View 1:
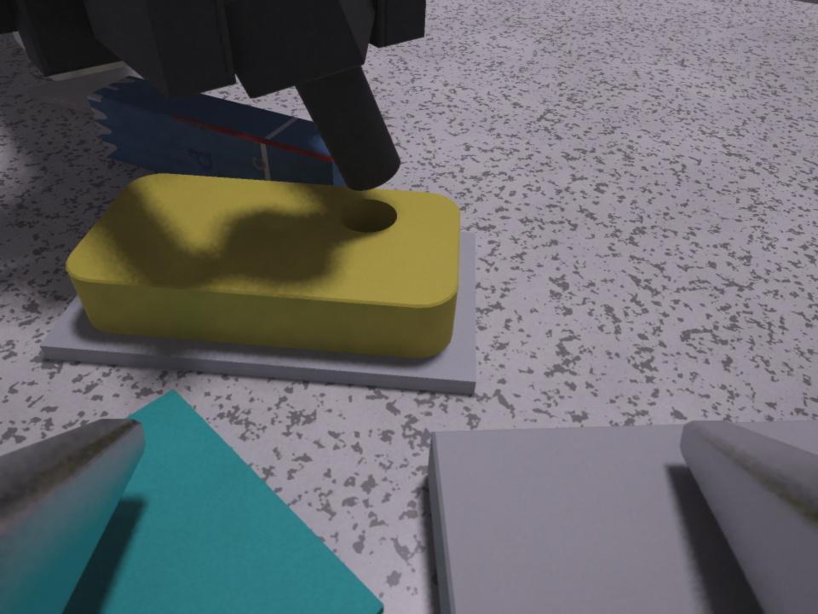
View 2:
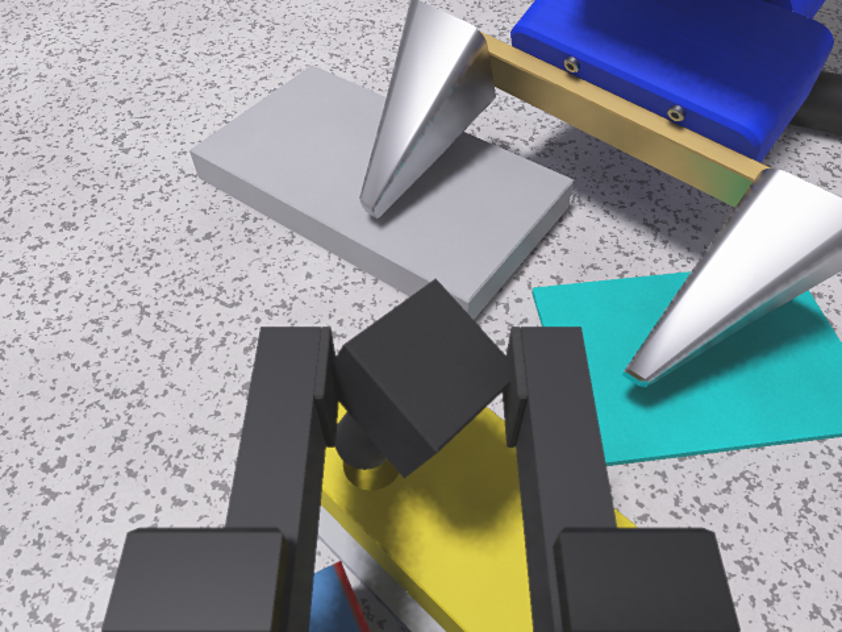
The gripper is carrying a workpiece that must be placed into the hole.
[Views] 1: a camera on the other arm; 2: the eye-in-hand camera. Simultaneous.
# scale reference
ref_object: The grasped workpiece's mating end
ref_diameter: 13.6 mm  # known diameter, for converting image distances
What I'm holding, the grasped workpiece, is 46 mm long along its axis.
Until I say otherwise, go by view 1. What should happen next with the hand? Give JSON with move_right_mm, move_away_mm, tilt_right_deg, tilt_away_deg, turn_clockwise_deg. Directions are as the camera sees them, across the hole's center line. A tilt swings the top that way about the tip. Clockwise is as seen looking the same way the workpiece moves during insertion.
{"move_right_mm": -1.2, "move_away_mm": -0.8, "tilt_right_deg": 21, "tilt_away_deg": 5, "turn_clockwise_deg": 0}
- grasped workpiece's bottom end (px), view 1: (372, 170)
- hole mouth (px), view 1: (367, 215)
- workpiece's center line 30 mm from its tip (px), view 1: (314, 47)
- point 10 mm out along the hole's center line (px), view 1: (367, 178)
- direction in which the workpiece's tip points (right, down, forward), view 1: [0.33, 0.61, 0.72]
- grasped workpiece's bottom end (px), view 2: (363, 439)
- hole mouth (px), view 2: (372, 462)
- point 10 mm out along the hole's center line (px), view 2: (369, 443)
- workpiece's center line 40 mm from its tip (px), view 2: (425, 372)
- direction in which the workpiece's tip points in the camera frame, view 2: [-0.34, 0.45, 0.82]
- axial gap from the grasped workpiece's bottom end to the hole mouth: 11.6 mm
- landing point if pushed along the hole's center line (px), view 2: (366, 462)
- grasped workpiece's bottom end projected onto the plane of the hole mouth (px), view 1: (372, 213)
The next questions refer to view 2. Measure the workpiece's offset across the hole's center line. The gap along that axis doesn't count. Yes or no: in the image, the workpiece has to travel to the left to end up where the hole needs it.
No
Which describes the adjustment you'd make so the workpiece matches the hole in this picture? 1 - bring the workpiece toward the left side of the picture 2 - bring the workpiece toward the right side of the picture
2
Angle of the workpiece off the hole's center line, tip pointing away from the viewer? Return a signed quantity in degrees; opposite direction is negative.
12
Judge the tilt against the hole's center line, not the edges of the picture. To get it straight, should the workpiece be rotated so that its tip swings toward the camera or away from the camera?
Toward the camera
